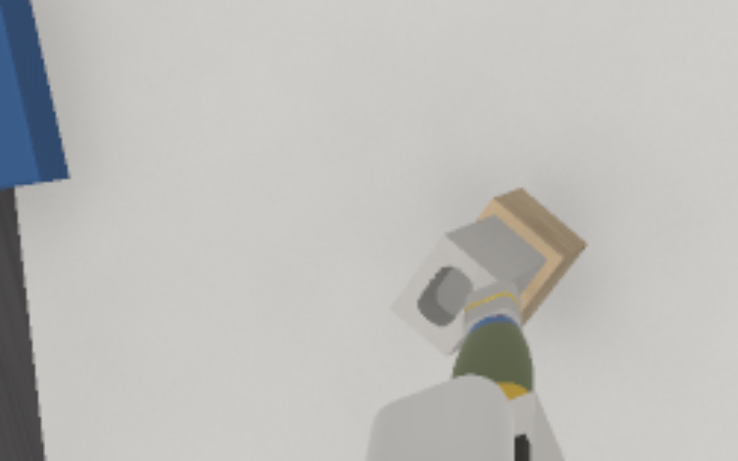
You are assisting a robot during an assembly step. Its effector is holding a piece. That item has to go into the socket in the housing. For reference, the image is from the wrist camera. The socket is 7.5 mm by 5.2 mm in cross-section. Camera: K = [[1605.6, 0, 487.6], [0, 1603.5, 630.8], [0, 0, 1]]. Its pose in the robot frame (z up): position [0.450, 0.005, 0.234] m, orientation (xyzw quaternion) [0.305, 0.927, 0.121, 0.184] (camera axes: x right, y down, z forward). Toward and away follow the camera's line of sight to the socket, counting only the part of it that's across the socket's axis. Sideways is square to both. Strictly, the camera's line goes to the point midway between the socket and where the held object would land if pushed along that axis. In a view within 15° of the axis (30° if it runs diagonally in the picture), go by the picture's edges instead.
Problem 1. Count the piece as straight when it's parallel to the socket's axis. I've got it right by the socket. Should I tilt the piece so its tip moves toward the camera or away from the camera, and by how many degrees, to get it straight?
Tip toward the camera, 8°
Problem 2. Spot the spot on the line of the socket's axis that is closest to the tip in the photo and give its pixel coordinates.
(442, 297)
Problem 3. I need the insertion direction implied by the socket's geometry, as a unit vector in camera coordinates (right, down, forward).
[0.27, -0.34, 0.90]
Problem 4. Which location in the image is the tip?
(493, 301)
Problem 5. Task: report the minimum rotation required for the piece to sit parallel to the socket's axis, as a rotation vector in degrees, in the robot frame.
[17, 5, 0]
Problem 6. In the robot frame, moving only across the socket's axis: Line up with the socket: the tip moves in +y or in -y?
-y
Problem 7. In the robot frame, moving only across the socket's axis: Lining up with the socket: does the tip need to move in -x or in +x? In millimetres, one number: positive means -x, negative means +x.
-5
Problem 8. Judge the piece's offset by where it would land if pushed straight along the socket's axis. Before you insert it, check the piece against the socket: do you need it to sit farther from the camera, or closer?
Farther
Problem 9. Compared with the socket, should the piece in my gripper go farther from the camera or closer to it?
It should go farther from the camera.
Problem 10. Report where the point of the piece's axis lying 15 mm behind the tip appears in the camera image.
(492, 345)
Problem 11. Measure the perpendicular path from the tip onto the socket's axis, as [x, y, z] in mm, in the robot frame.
[4.9, -4.2, 0.0]
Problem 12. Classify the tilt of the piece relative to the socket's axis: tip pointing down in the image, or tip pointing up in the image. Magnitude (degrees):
16° up
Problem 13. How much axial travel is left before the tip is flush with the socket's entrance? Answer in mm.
1 mm
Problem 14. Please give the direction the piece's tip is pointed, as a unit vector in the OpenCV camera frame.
[0.01, -0.51, 0.86]
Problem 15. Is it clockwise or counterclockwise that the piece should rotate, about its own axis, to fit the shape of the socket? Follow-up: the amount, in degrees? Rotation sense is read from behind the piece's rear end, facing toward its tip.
31° counterclockwise
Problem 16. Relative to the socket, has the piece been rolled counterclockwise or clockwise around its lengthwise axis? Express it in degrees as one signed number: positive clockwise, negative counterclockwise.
31
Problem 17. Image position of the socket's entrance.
(445, 296)
